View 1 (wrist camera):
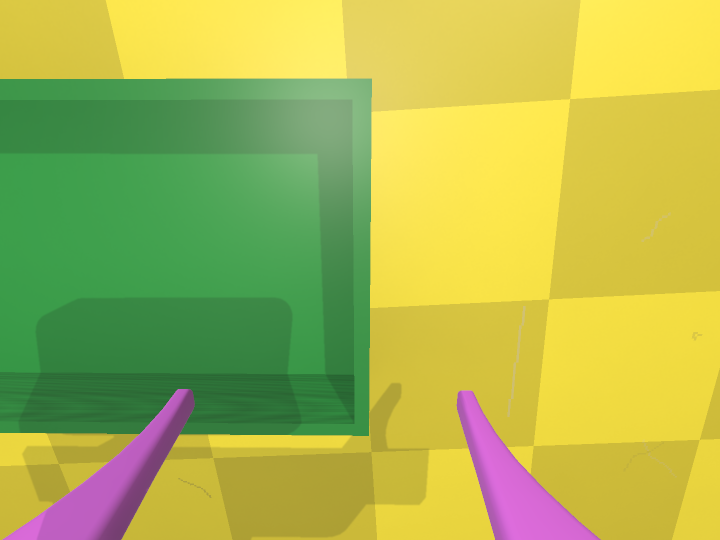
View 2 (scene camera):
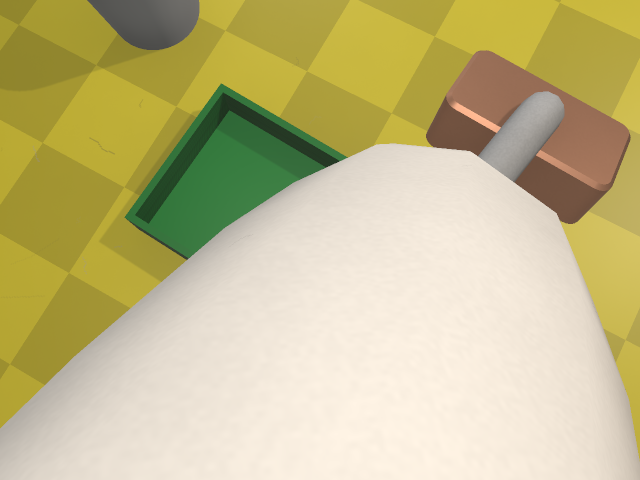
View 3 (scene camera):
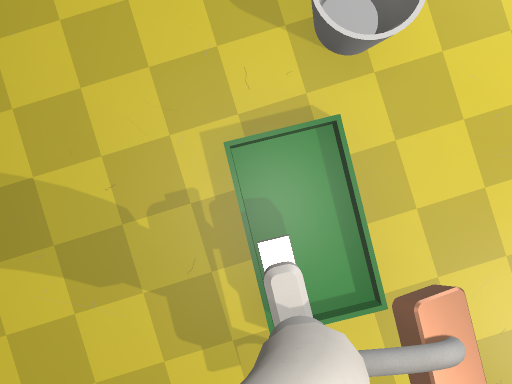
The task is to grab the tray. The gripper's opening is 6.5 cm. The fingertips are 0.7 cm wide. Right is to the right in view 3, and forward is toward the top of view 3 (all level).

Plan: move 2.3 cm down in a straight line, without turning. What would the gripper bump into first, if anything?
Nothing
